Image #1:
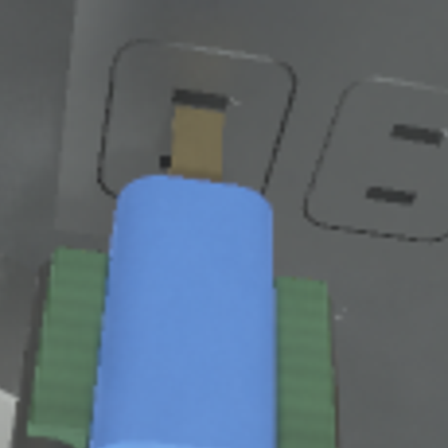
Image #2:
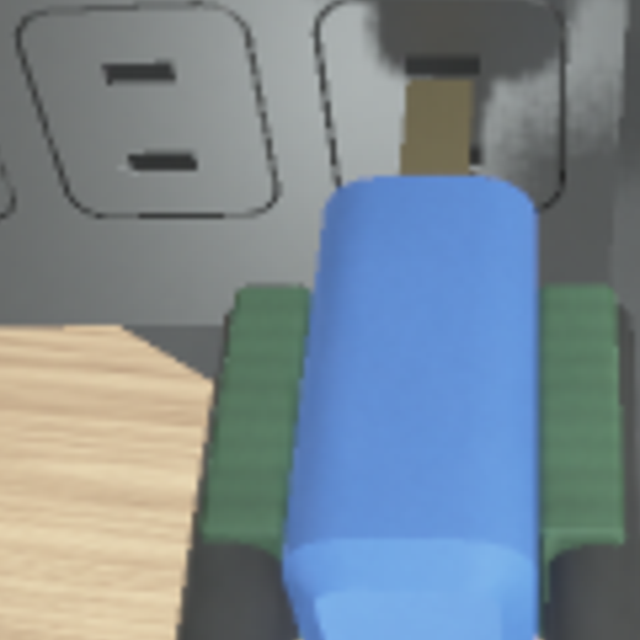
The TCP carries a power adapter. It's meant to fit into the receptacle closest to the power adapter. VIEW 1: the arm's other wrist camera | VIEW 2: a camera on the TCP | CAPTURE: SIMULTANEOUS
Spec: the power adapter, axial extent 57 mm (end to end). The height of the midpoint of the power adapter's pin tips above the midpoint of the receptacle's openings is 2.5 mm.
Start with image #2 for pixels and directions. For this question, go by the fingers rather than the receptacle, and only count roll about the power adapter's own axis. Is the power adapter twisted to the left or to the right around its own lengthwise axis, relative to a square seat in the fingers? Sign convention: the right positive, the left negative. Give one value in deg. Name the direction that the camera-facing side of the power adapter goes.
0
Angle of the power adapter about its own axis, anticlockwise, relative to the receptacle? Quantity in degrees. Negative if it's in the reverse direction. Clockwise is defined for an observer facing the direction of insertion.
0
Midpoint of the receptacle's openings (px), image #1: [192, 133]
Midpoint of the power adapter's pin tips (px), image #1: [191, 145]
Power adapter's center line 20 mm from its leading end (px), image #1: [184, 256]
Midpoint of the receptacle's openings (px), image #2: [444, 112]
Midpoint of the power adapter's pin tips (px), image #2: [443, 129]
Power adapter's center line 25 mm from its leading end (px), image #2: [431, 323]
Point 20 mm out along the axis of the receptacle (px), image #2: [435, 260]
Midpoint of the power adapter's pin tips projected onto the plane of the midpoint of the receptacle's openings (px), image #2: [444, 112]
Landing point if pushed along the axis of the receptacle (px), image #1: [192, 133]
